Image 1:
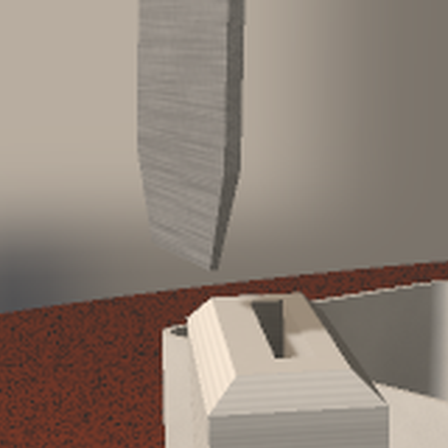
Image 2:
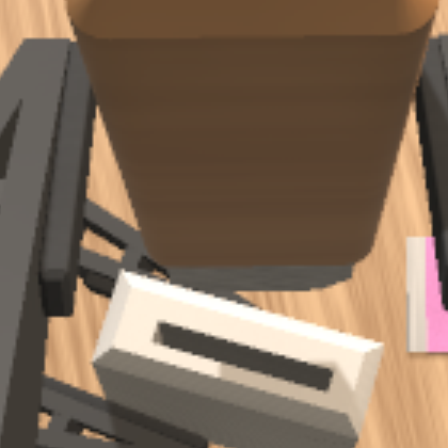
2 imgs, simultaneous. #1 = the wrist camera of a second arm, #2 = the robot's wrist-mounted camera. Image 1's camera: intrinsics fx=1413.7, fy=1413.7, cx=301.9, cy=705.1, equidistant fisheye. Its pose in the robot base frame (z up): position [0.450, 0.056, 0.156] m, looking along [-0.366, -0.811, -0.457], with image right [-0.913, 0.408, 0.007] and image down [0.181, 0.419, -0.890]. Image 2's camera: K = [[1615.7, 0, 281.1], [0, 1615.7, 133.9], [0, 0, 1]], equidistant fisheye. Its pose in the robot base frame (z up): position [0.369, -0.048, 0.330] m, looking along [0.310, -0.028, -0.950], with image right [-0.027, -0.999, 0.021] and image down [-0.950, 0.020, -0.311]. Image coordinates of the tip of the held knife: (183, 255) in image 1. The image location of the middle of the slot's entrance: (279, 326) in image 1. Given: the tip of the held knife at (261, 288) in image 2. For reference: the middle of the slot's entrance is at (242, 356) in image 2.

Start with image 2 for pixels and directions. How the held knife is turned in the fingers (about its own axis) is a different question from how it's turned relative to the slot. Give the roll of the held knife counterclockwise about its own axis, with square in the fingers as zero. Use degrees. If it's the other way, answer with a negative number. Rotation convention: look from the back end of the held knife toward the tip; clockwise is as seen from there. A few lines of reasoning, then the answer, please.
Across its tip, its midline runs from (203, 289) to (319, 287)
Square in the fingers, that would run from (203, 289) to (319, 287)
So it's rolled about 0°
Answer: 0
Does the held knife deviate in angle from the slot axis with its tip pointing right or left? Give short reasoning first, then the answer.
Tip at (261, 288)
50 mm back along its center line: (258, 180)
If it were straight, that would be at (272, 153)
The difference has a component of 14.3 px left
At about 10.88 px/mm, that's 14.3 / 10.88 = 1.3 mm
Its back end leans asin(1.3 / 50) = 1° that way, so its tip points right
Answer: right
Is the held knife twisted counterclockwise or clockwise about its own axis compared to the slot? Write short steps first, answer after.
Across its tip, its midline runs from (203, 289) to (319, 287)
Matched to the slot, that would run from (205, 273) to (317, 304)
So it's rolled about 17° counterclockwise
Answer: counterclockwise
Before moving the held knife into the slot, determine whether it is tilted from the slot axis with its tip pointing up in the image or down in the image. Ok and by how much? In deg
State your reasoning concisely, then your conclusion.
Tip at (261, 288)
50 mm back along its center line: (258, 180)
If it were straight, that would be at (272, 153)
The difference has a component of 27.0 px down in the image
At about 10.3 px/mm, that's 27.0 / 10.3 = 2.6 mm
Its back end leans asin(2.6 / 50) = 3° that way, so its tip points up in the image
Answer: up, 3°
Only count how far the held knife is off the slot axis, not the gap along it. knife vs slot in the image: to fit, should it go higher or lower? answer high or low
low
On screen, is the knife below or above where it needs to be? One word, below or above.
above
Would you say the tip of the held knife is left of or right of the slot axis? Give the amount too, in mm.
right, 2.2 mm
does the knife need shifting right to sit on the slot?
no
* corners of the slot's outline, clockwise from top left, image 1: (249, 301), (282, 300), (315, 356), (275, 358)
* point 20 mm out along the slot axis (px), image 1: (271, 80)
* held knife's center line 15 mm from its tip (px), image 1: (185, 69)
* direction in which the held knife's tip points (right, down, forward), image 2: [-0.01, 0.29, 0.96]
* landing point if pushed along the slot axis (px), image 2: (260, 301)
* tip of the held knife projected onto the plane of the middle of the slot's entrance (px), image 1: (187, 331)
